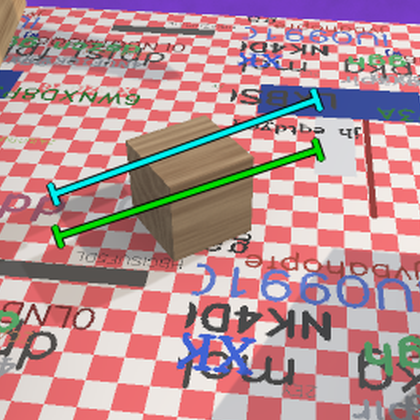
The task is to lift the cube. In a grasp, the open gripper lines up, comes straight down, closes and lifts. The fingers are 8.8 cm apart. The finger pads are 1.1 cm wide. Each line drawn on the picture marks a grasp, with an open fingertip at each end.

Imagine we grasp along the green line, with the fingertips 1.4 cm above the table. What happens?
It's held firmly, and lifts cleanly.
